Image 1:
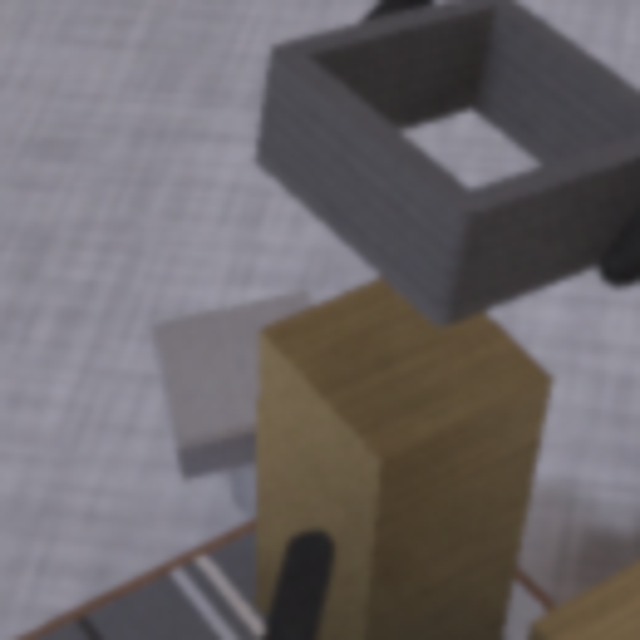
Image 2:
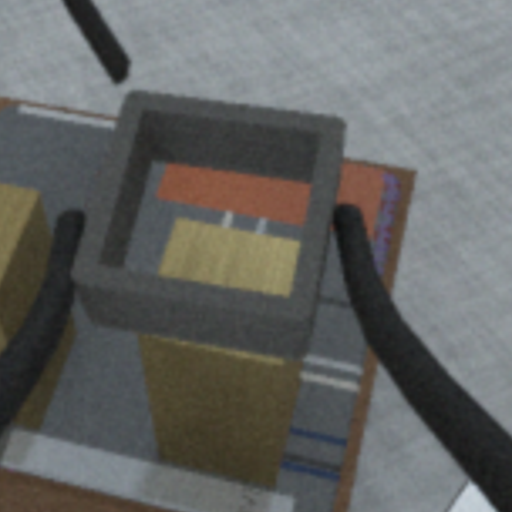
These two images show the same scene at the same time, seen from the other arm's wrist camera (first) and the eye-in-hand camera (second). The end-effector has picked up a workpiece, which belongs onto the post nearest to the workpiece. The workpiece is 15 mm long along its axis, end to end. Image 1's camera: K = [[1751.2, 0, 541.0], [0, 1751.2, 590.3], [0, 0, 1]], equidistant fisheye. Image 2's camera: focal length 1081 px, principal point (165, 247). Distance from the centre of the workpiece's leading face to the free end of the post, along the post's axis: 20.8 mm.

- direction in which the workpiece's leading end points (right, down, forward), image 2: [0.09, 0.47, 0.88]
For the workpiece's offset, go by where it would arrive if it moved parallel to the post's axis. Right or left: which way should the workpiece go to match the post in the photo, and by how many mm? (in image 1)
Left, 4 mm
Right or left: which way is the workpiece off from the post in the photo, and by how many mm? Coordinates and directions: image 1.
Right, 4 mm
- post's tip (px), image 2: (226, 288)
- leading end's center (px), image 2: (217, 245)
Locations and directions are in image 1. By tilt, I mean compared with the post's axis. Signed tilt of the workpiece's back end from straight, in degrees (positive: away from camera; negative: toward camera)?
+4°
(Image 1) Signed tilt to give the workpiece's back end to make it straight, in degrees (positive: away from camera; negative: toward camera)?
-4°
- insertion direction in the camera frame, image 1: [-0.13, 0.62, 0.78]
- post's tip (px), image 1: (405, 352)
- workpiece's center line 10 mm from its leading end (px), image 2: (213, 213)
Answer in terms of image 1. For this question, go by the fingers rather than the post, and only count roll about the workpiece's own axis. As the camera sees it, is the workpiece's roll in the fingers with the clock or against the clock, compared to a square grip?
with the clock
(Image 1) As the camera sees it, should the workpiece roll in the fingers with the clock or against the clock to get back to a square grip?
against the clock
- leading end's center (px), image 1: (458, 199)
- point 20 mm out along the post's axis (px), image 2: (224, 220)
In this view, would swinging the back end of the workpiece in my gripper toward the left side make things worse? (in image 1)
No
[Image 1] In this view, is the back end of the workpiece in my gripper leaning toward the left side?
No
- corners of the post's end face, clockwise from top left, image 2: (176, 217), (313, 244), (281, 365), (136, 333)
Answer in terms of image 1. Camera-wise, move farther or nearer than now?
Nearer
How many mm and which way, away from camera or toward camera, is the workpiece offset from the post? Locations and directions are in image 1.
4 mm away from the camera.
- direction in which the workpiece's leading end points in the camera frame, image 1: [-0.22, 0.66, 0.72]
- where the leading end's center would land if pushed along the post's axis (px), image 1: (441, 334)
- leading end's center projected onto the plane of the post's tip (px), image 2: (220, 314)
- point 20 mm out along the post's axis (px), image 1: (420, 221)
